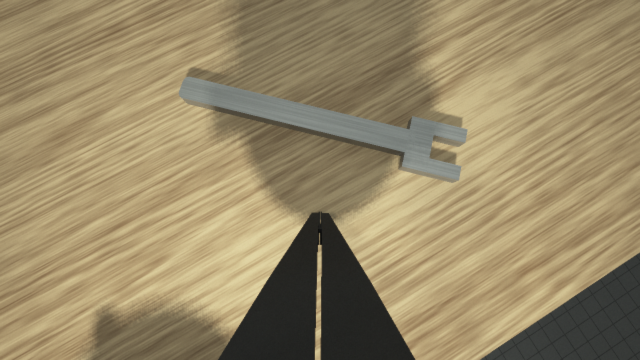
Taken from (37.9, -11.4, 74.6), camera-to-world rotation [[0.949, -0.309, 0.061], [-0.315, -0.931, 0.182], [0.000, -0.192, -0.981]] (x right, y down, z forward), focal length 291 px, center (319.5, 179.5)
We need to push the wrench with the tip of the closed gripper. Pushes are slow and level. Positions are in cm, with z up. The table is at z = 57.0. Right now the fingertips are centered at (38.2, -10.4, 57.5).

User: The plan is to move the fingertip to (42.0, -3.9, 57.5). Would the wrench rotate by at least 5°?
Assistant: Yes.

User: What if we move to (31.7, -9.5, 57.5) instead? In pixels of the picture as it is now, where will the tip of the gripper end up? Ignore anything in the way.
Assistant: (207, 238)

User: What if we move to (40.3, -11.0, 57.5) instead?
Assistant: (356, 216)
